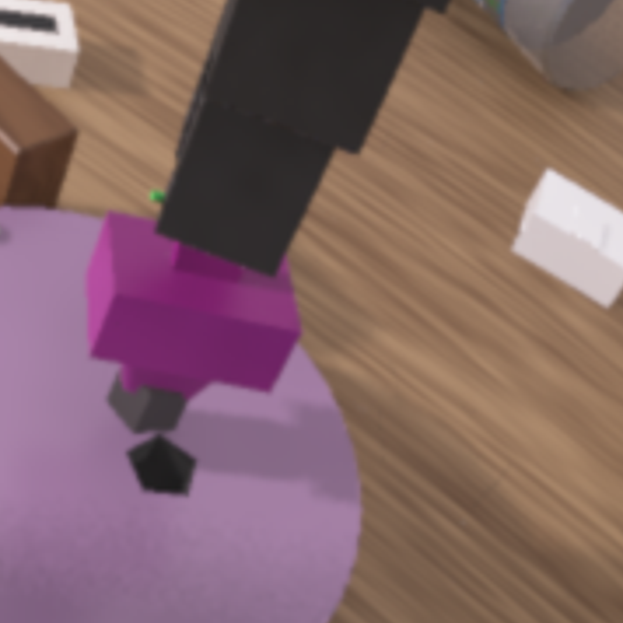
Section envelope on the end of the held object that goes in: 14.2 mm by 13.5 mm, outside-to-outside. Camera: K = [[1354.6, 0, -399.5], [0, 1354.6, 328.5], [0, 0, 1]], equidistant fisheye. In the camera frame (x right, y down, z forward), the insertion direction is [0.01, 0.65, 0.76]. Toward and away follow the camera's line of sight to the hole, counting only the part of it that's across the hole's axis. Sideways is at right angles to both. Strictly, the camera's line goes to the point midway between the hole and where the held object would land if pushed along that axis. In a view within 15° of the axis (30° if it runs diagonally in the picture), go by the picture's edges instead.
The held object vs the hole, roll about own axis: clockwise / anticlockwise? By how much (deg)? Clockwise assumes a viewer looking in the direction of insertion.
anticlockwise, 14 degrees
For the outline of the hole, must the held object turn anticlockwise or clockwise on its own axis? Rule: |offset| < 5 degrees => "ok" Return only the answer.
clockwise
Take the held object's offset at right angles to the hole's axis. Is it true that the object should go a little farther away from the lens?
No
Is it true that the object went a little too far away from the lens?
Yes
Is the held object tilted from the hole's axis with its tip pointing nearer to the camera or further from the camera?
nearer
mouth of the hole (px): (162, 466)
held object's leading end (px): (142, 409)
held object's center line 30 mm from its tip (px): (195, 291)
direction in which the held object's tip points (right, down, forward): [-0.03, 0.71, 0.70]
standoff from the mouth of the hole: 7 mm
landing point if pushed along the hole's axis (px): (132, 430)
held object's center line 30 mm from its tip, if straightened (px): (193, 301)
